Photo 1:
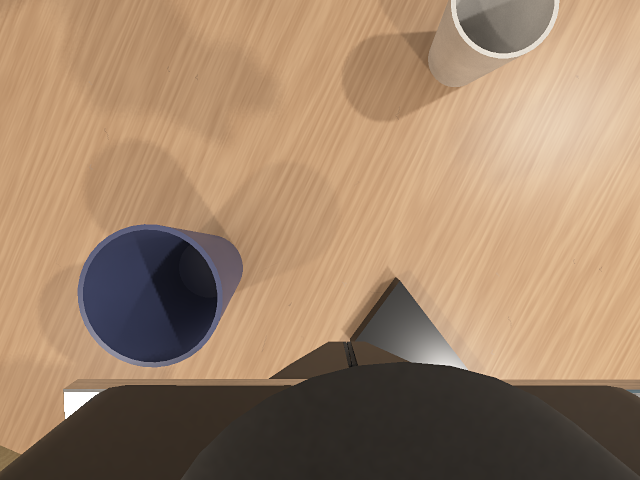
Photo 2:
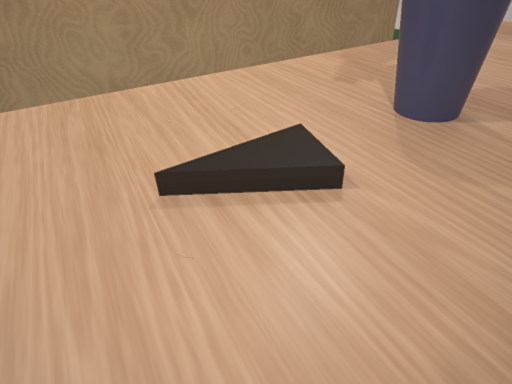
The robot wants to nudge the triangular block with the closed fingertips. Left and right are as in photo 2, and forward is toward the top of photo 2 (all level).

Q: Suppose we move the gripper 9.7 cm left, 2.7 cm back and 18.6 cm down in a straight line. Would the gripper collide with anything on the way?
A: Yes
